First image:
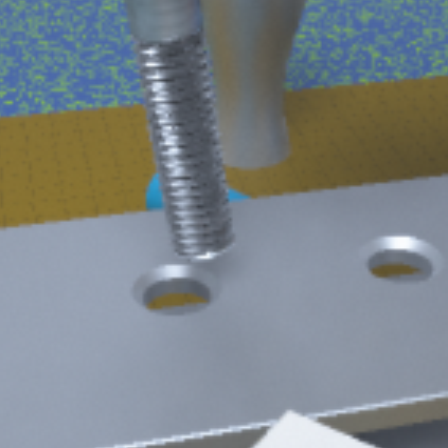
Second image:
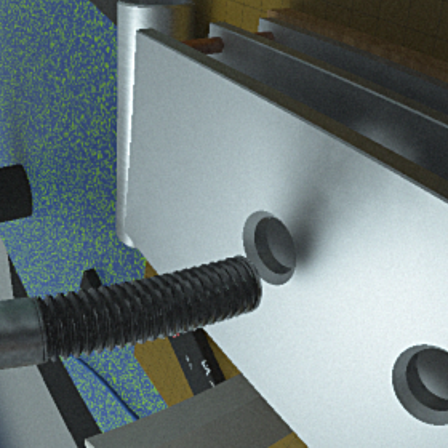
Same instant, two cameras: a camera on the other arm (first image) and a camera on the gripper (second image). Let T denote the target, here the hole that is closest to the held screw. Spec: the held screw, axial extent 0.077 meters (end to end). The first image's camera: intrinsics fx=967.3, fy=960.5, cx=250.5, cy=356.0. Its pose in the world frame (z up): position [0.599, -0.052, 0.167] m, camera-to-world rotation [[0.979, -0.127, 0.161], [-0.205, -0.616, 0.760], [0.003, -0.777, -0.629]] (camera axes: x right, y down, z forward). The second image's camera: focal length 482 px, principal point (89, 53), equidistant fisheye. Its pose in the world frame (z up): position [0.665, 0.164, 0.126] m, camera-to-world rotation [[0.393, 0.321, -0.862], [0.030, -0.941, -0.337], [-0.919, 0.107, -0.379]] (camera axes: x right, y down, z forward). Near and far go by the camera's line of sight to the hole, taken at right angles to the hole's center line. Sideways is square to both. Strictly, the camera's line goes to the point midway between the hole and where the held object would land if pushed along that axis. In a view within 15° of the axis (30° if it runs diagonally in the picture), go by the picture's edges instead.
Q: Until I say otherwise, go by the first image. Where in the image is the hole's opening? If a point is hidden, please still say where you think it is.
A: (176, 289)
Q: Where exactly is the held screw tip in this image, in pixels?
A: (203, 244)
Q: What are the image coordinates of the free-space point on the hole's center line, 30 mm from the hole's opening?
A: (168, 143)
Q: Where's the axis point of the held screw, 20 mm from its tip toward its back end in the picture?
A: (186, 143)
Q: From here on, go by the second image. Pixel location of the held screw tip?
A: (245, 283)
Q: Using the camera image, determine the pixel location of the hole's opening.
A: (267, 248)
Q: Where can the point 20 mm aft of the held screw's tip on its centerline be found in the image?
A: (150, 309)
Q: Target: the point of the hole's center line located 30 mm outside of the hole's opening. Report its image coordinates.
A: (141, 297)
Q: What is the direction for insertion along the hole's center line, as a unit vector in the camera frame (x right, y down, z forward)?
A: [0.92, -0.11, 0.38]
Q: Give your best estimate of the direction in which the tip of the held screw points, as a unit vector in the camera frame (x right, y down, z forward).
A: [0.95, -0.03, 0.30]
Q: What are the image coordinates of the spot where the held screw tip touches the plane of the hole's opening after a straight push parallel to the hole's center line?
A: (282, 266)
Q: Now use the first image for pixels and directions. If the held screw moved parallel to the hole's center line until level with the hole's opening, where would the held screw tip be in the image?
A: (204, 288)
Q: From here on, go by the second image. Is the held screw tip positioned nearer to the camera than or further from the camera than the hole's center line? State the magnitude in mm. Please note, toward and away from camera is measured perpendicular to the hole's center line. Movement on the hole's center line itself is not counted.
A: 2.2 mm nearer
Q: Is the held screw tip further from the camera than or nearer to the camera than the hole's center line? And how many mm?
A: 2.2 mm nearer
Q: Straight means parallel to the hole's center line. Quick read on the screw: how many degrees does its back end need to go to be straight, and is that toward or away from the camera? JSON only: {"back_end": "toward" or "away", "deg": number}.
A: {"back_end": "toward", "deg": 2}
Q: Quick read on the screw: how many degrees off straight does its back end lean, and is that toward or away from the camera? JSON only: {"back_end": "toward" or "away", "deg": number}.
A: {"back_end": "away", "deg": 2}
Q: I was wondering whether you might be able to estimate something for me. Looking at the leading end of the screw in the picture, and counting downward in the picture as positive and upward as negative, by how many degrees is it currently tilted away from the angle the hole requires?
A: +6°
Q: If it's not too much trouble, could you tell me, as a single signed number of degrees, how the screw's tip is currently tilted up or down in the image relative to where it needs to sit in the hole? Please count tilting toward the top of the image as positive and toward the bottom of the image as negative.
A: -6°
